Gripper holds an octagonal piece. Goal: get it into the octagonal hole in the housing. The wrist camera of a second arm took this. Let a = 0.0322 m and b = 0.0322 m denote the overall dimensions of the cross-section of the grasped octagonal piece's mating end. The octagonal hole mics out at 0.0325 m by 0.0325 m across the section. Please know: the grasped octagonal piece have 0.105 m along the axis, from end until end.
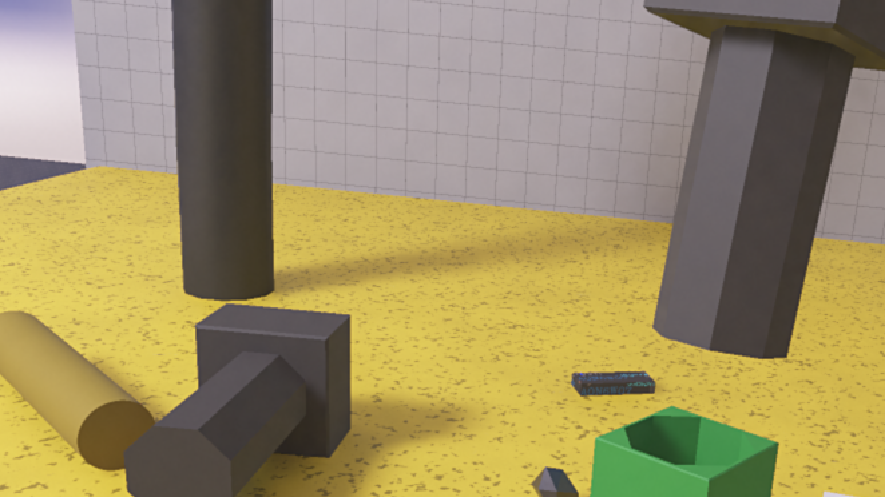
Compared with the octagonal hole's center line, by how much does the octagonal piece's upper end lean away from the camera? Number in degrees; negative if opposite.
9.1
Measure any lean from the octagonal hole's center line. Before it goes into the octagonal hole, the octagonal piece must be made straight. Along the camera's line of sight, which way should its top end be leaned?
Toward the camera
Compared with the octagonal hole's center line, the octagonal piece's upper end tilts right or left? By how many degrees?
4.9° right
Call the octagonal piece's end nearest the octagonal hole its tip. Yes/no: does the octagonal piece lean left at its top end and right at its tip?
no
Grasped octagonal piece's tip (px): (718, 342)
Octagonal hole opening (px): (688, 439)
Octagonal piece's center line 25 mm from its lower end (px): (739, 244)
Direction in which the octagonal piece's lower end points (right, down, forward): [-0.19, 0.96, 0.19]
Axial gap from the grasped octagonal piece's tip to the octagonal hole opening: 27.6 mm
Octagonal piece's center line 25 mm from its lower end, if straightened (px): (731, 244)
